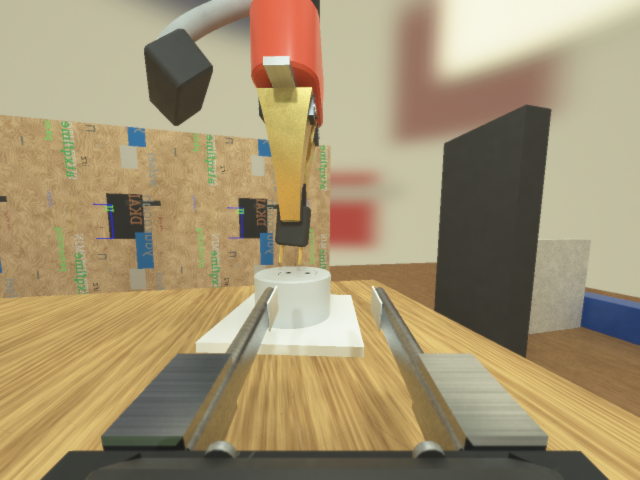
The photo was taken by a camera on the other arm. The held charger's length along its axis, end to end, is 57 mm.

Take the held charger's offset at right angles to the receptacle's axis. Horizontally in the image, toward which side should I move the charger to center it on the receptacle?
The right.
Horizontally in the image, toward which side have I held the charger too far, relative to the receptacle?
The left.
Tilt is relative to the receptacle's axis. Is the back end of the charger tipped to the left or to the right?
right
